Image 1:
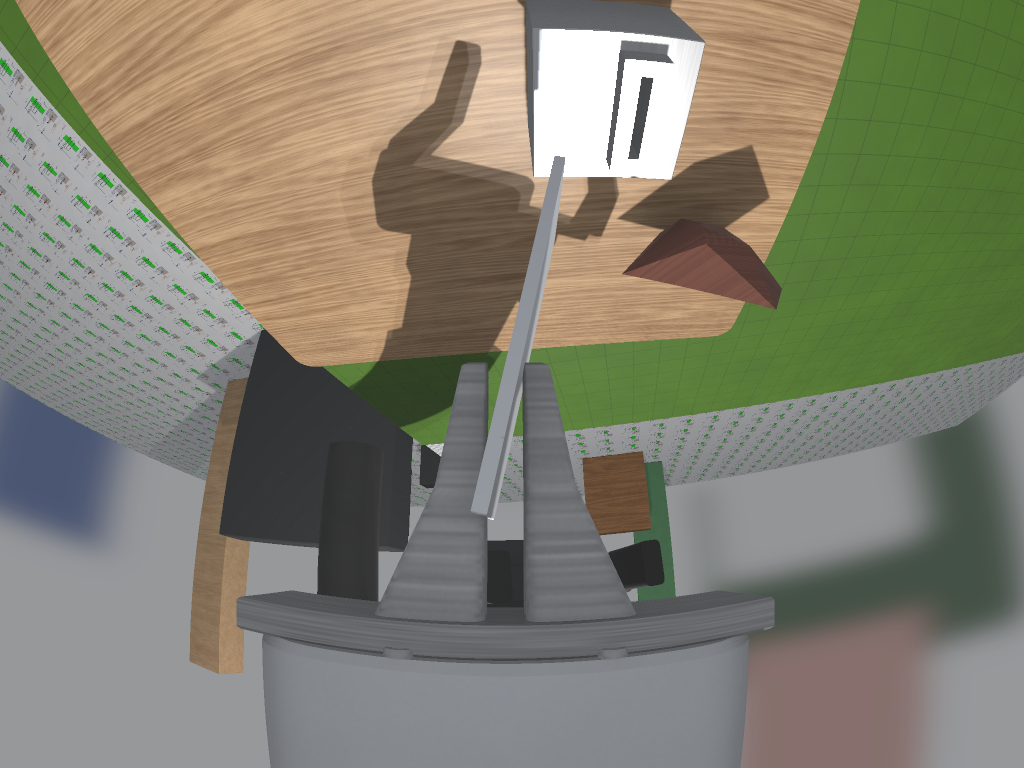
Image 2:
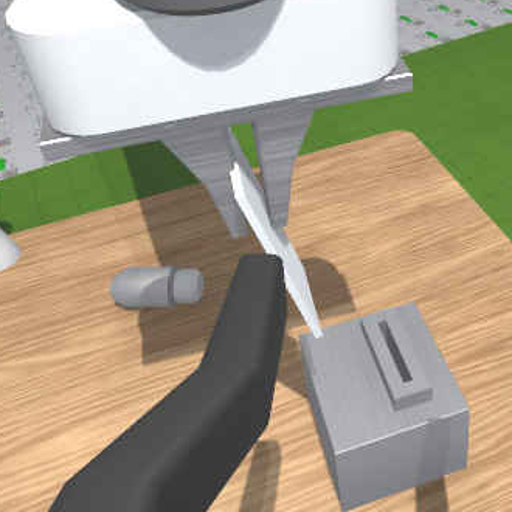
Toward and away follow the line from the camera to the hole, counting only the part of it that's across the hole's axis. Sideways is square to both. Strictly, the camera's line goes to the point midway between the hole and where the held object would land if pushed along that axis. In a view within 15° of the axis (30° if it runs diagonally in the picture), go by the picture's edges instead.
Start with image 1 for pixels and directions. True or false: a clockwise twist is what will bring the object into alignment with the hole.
False
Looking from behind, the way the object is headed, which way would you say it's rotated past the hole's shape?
Clockwise.
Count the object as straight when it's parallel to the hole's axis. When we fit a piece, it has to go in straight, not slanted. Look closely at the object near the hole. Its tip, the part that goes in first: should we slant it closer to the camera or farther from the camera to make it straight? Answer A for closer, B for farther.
B
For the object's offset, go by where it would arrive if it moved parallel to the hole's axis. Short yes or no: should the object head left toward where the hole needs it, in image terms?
No
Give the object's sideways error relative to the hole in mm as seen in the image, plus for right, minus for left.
-30.2 mm
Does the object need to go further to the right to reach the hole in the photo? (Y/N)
Y
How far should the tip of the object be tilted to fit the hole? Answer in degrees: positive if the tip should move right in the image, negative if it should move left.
-15.2°
